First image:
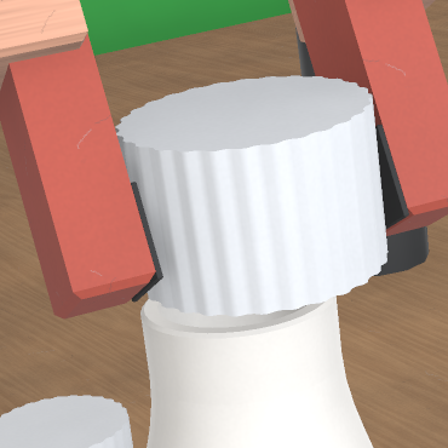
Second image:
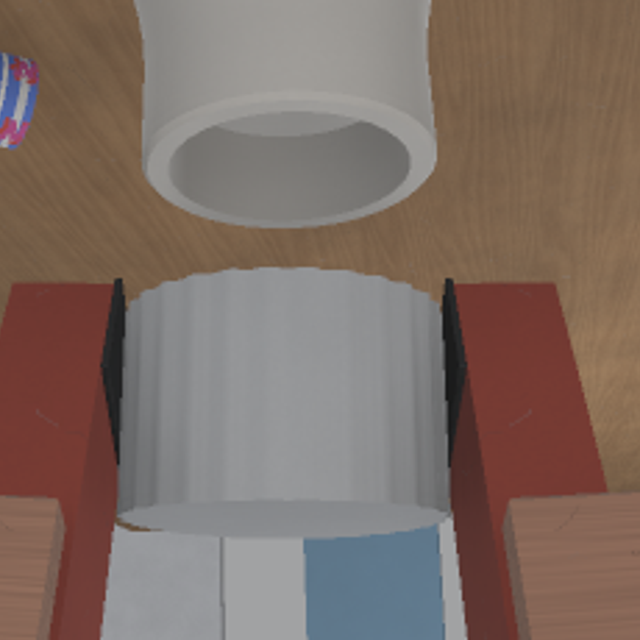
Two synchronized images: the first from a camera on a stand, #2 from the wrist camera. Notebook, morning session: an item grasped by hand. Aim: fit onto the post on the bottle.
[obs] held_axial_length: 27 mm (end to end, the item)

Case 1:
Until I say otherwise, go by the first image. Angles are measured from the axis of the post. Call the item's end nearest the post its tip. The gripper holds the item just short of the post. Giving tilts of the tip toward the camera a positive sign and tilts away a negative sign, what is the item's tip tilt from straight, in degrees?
-2°
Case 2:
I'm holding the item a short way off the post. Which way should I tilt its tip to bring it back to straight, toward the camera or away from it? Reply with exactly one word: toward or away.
toward
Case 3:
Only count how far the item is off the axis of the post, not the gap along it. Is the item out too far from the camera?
No
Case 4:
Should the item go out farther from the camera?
Yes
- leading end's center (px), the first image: (263, 265)
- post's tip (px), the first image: (237, 297)
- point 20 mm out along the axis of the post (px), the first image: (224, 193)
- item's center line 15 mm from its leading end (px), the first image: (252, 181)
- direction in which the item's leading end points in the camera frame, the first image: [0.13, 0.92, 0.37]
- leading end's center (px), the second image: (283, 319)
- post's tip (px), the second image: (289, 171)
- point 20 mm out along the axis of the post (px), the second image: (295, 328)
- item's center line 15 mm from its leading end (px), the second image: (283, 429)
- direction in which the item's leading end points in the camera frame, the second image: [0.00, -0.89, 0.45]
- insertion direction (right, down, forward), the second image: [-0.03, -0.88, 0.47]
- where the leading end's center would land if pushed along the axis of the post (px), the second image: (281, 236)
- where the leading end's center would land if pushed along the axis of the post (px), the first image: (271, 332)
